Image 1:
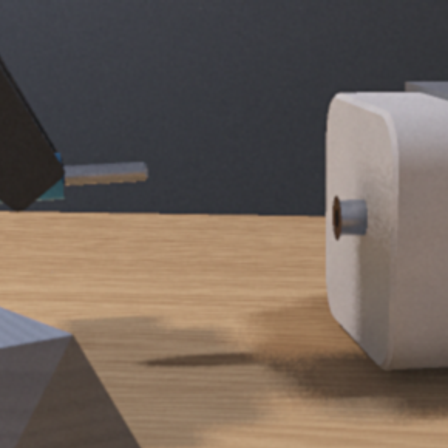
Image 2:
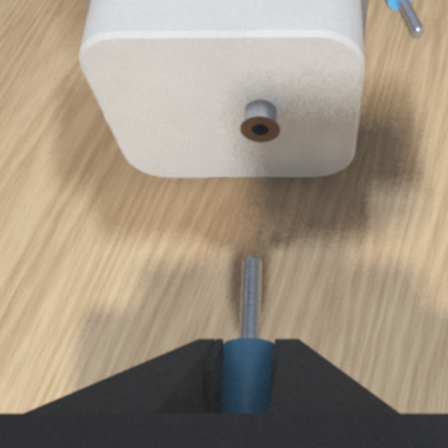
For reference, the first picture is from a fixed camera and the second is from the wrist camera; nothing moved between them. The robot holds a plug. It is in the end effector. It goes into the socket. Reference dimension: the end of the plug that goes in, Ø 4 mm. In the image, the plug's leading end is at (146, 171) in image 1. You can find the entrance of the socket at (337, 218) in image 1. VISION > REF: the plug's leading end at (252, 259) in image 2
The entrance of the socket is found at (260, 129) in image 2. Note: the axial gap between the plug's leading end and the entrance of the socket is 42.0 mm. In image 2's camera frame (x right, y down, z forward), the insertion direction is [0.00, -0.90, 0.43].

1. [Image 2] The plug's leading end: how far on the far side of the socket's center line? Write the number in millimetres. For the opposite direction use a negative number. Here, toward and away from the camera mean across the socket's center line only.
-11

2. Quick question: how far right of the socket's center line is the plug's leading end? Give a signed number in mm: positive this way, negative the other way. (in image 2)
-1

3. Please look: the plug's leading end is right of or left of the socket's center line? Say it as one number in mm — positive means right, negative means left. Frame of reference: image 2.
-1

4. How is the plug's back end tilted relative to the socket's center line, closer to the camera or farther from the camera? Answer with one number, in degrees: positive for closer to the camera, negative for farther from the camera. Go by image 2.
-2
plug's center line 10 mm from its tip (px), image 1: (99, 173)
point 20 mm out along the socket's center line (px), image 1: (248, 220)
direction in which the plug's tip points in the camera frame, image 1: [0.98, -0.08, 0.18]
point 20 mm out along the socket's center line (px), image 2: (257, 197)
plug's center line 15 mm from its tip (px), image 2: (249, 329)
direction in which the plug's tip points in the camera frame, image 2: [0.00, -0.92, 0.39]
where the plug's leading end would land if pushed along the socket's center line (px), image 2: (259, 98)
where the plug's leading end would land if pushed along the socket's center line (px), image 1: (338, 166)
